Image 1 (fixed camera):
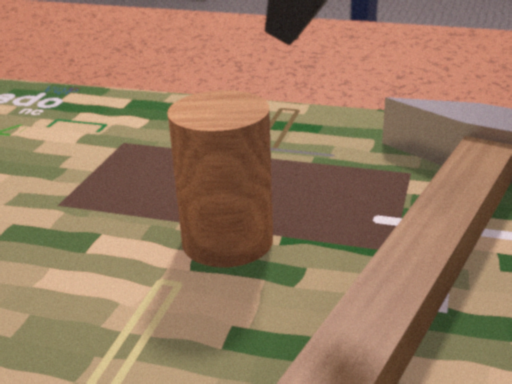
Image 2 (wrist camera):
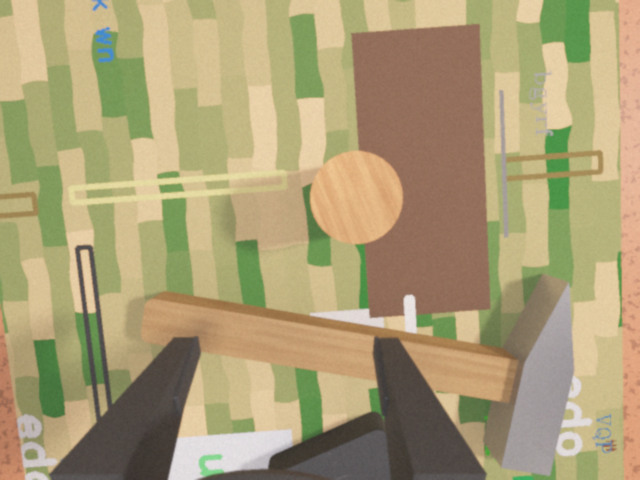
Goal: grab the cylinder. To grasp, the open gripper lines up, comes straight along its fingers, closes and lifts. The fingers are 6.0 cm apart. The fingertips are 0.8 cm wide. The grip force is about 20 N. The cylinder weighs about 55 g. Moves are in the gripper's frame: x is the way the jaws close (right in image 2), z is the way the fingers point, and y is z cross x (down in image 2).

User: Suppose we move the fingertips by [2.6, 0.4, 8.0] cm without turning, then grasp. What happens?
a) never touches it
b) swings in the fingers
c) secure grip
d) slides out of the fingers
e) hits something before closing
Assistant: d

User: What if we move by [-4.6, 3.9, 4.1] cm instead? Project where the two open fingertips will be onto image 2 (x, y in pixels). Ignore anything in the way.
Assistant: [132, 343] and [260, 343]

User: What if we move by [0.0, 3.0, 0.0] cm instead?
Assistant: [210, 403] and [367, 403]
